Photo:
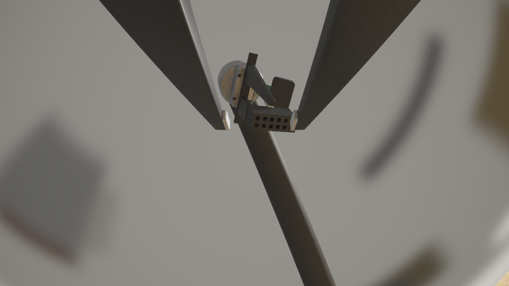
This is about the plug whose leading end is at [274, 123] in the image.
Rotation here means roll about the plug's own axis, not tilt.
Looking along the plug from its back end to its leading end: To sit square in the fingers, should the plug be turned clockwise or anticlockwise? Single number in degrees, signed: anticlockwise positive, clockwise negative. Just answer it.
4.9
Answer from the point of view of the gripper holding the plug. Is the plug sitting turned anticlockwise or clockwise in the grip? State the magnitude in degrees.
clockwise, 4.9°
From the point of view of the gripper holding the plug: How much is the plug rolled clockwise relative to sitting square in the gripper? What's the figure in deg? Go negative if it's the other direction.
4.9
